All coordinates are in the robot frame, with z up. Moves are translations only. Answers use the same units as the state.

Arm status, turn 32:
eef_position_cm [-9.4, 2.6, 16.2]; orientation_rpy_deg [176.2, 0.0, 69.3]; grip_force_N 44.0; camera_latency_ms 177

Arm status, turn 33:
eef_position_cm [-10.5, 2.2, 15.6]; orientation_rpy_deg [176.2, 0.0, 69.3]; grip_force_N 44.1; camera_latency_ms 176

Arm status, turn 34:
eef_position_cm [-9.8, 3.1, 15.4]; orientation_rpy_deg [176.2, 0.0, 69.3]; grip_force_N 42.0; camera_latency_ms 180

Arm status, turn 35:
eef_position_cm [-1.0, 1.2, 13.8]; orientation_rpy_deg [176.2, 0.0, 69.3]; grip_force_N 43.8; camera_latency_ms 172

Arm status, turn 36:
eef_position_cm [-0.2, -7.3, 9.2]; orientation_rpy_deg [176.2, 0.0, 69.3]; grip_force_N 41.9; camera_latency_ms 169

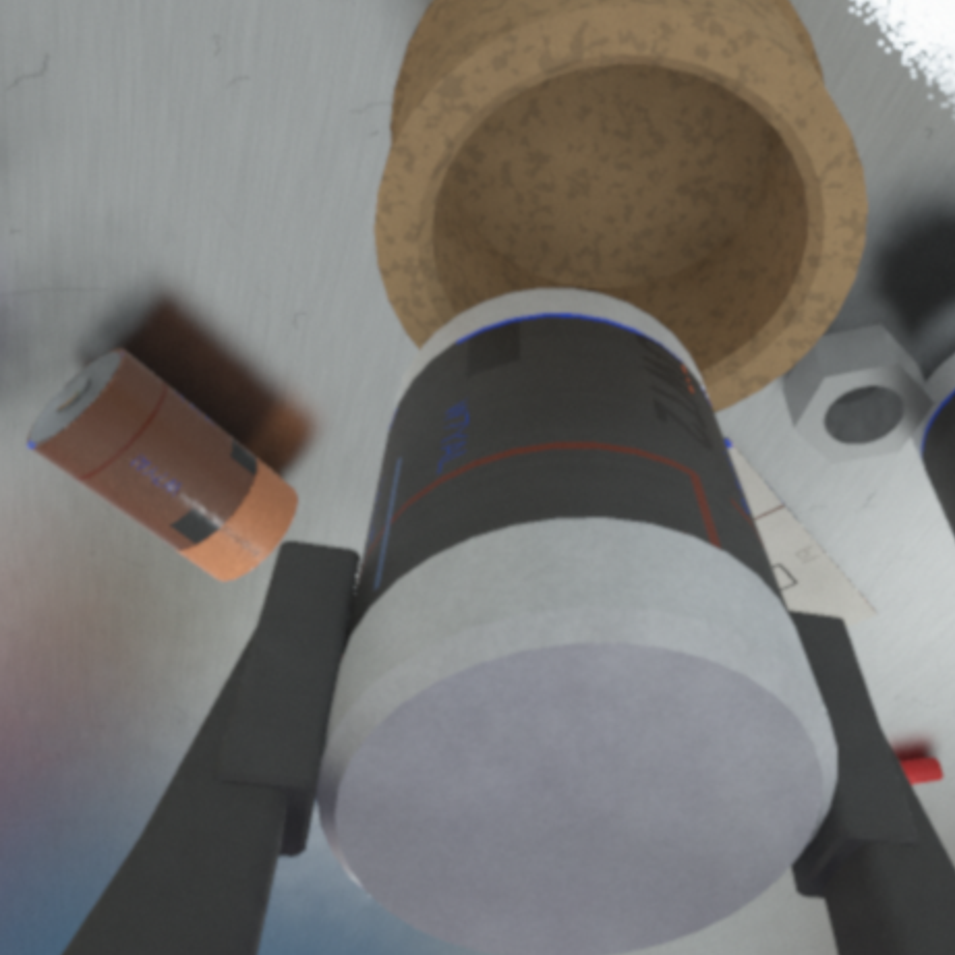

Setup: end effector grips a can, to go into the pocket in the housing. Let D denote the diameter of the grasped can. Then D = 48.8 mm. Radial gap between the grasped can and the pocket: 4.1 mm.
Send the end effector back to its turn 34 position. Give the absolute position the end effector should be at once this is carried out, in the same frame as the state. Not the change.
[-9.8, 3.1, 15.4]

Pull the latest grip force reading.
41.9 N
